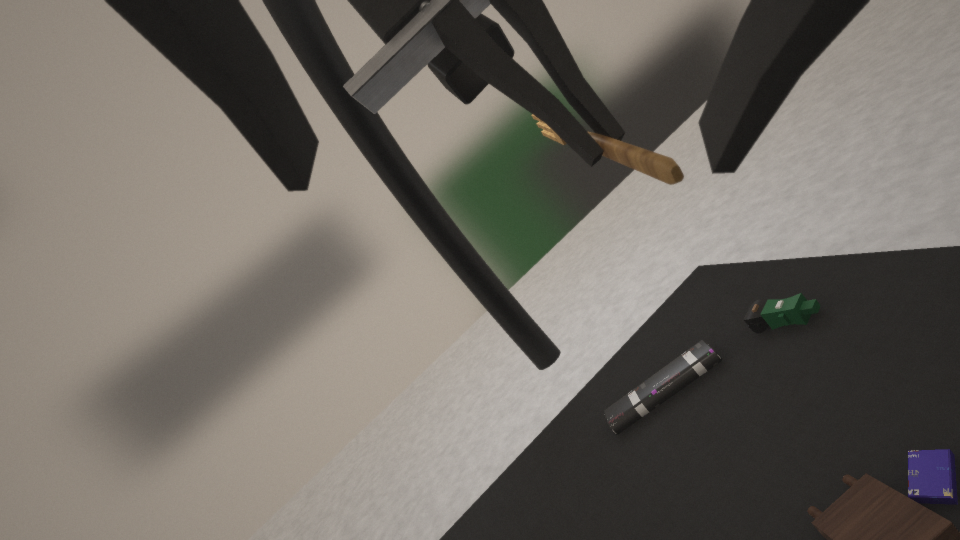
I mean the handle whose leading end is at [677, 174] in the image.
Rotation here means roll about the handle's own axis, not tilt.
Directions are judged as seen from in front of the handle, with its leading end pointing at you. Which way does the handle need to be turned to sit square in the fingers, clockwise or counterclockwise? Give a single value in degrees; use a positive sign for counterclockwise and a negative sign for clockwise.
7
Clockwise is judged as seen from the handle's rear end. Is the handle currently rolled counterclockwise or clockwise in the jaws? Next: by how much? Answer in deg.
Counterclockwise, 7°
